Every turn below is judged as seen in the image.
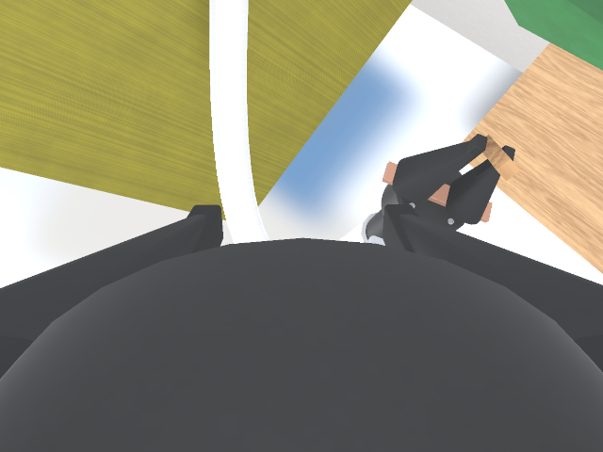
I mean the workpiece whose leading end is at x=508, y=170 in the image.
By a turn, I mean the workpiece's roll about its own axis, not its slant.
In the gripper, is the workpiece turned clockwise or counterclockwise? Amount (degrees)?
Clockwise, 24 degrees
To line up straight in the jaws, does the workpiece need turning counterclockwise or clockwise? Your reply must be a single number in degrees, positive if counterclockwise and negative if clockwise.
24
